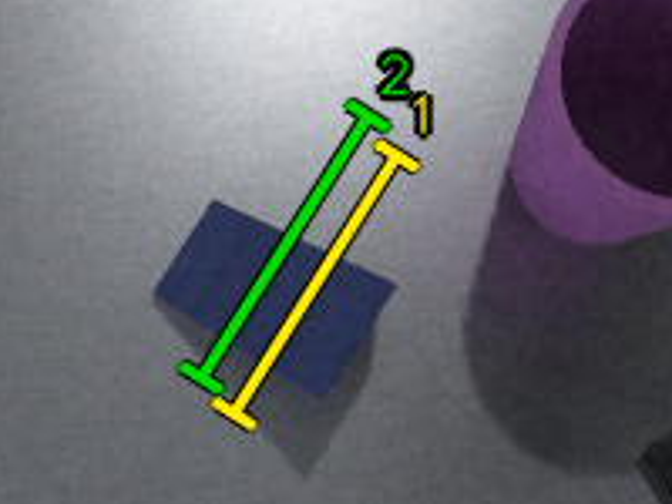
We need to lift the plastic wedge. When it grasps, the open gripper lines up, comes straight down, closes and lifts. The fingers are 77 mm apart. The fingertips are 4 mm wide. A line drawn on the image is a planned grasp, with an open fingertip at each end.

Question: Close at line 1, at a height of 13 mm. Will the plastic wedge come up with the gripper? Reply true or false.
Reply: true
